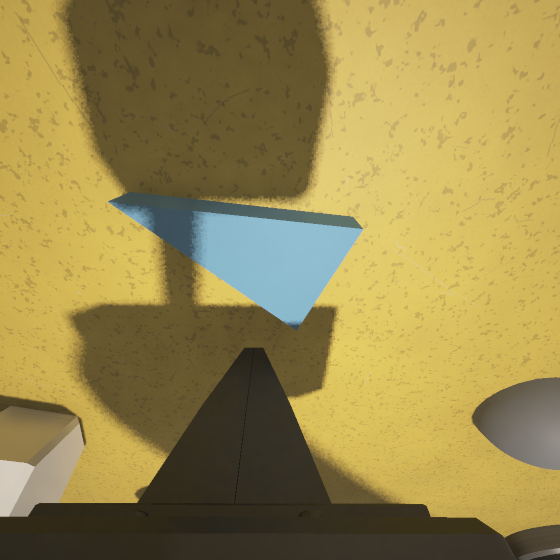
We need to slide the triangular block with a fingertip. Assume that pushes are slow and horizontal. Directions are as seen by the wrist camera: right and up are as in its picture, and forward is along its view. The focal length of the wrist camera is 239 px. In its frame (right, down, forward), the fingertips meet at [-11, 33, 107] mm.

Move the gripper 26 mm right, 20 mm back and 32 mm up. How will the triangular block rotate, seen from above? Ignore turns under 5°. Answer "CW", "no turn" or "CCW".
CCW

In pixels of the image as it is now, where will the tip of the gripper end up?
[320, 282]

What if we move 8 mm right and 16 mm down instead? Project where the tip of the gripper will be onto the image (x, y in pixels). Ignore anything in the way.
[272, 389]

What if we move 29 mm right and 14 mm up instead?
[319, 323]

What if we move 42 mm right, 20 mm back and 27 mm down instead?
[363, 444]

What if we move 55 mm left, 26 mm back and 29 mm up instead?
[83, 292]

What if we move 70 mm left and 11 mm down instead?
[97, 377]
